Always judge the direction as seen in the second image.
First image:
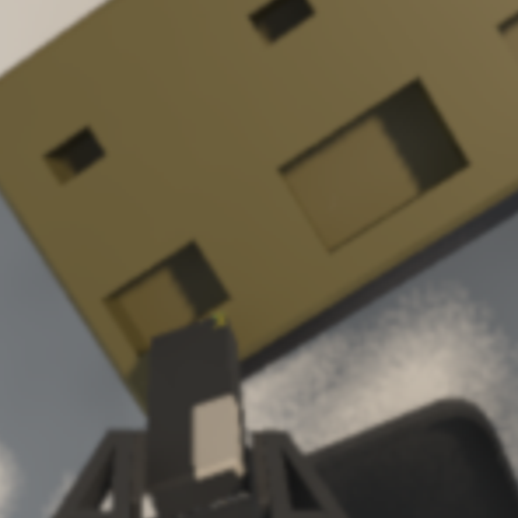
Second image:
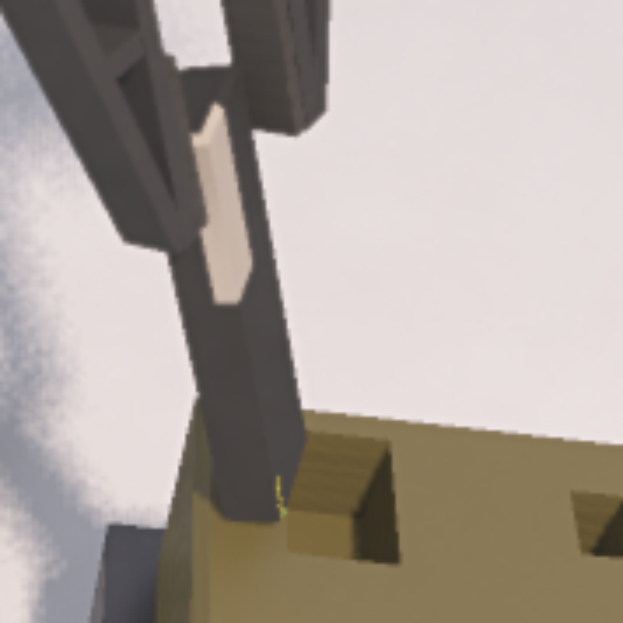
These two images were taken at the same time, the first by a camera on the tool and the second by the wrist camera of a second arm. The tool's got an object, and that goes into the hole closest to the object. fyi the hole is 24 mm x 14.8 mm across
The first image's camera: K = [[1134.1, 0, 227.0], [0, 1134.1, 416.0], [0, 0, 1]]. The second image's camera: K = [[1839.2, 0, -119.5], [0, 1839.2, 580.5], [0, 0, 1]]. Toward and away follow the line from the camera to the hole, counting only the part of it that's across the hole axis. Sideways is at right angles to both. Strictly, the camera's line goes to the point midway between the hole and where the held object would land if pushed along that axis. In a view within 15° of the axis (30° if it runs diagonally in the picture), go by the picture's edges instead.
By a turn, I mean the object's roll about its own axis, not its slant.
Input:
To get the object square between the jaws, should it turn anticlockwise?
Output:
No
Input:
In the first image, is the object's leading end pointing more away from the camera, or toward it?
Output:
Away
